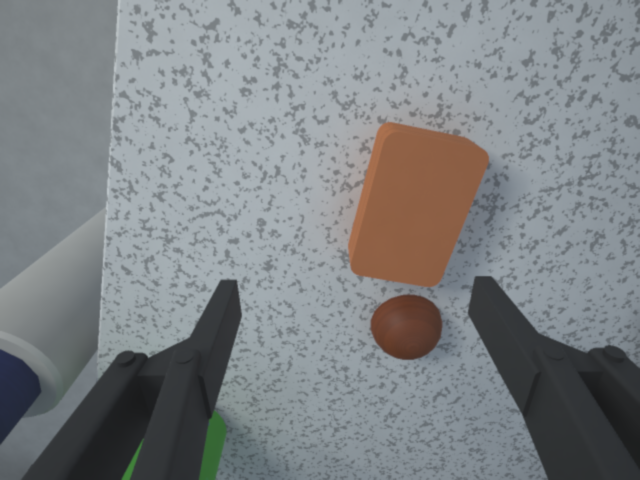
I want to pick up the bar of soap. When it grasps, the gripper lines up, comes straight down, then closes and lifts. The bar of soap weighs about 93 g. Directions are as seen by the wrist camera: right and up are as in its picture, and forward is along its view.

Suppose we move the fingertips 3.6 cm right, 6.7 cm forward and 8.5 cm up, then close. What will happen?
It slips out as the fingers close.
